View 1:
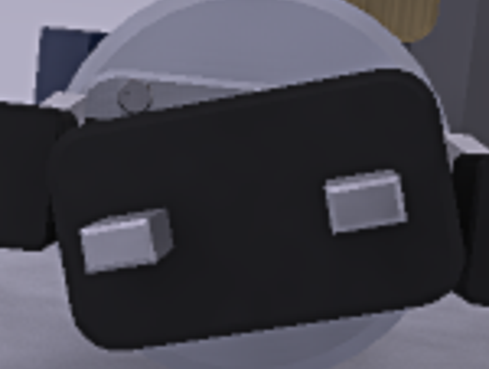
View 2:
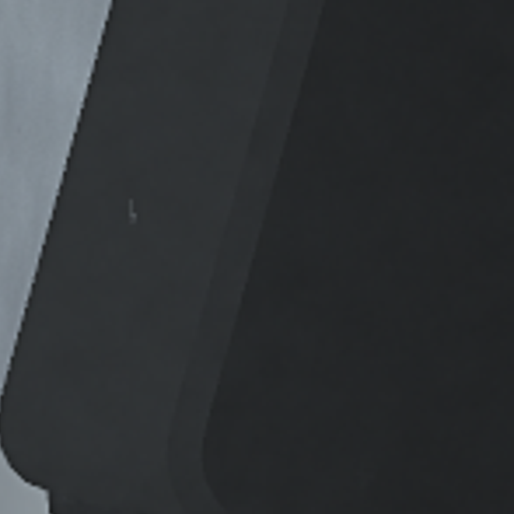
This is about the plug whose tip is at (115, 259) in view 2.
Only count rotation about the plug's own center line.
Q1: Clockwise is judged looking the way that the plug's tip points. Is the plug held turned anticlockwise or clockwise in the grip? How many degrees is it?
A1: clockwise, 16.6°
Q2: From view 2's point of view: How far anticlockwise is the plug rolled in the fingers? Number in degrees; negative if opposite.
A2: -16.6
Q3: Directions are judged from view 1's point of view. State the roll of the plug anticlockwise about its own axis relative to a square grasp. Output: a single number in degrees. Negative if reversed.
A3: 16.6
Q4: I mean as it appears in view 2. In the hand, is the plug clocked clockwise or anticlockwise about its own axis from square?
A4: clockwise
